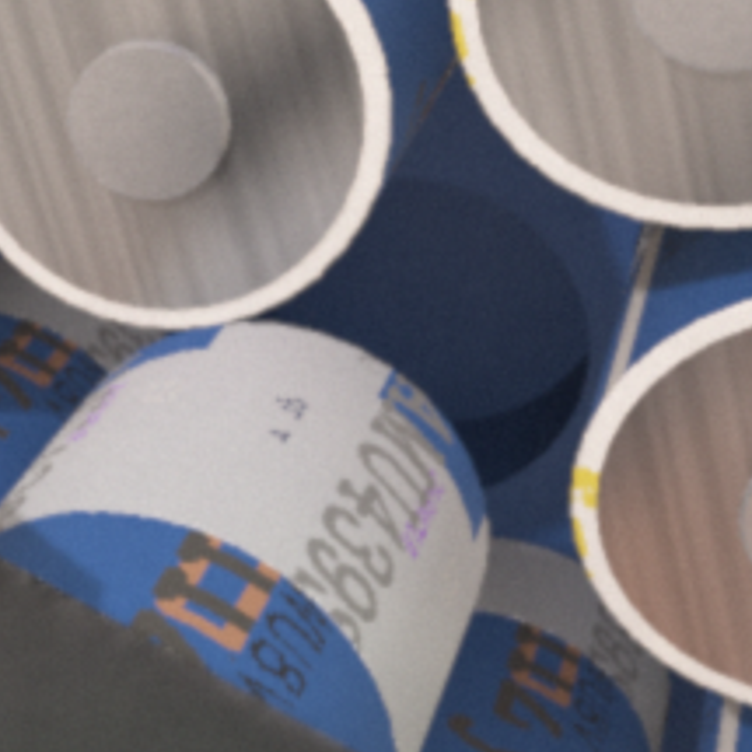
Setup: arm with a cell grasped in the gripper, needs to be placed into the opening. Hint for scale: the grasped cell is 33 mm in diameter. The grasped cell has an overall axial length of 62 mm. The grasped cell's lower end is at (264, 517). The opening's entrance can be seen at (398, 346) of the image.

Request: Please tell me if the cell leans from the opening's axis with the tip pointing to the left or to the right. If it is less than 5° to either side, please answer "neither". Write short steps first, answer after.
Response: Tip at (264, 517)
20 mm back along its center line: (188, 648)
If it were straight, that would be at (192, 654)
The difference has a component of 5.9 px to the left
At about 14.7 px/mm, that's 5.9 / 14.7 = 0.4 mm
Its tail end leans asin(0.4 / 20) = 1° that way, so its tip points to the right
Answer: neither
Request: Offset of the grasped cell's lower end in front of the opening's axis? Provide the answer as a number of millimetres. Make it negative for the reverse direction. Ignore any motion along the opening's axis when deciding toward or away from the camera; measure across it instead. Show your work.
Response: Tip at (264, 517), opening at (398, 346)
Gap along the axis ≈ 42.2 mm
Pushed straight in, it lands at (378, 303)
Its miss has a component of 31.0 px toward the viewer
Scale that way ≈ 9.79 px/mm
Offset = 31.0 / 9.79 = 3.2 mm
Answer: 3.2
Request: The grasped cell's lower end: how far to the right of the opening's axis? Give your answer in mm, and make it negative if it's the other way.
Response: -3.4
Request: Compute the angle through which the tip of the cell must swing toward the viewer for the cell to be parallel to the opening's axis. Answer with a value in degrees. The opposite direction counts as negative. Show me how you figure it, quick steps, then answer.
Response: Tip at (264, 517)
20 mm back along its center line: (188, 648)
If it were straight, that would be at (192, 654)
The difference has a component of 3.1 px toward the viewer
At about 11.48 px/mm, that's 3.1 / 11.48 = 0.3 mm
Its tail end leans asin(0.3 / 20) = 1° that way, so its tip points away from the viewer
Answer: 1
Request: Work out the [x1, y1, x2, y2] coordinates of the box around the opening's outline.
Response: [224, 178, 589, 502]
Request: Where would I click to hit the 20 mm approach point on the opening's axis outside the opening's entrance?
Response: (352, 440)
